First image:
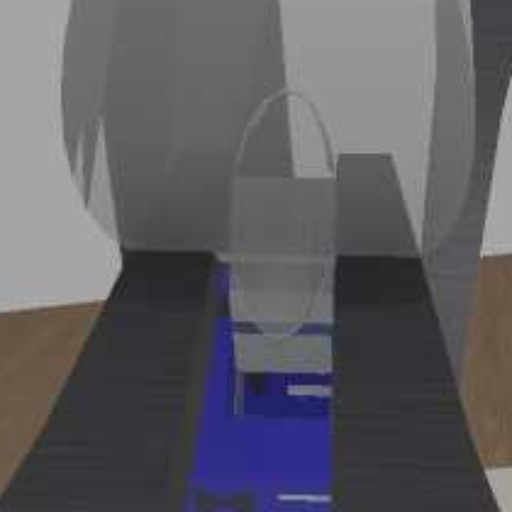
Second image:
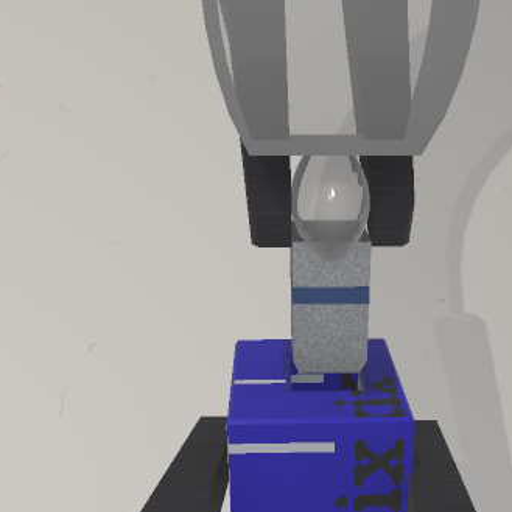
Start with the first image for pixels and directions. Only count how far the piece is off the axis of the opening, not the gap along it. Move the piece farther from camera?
No

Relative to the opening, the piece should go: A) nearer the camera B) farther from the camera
A

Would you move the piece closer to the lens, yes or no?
Yes
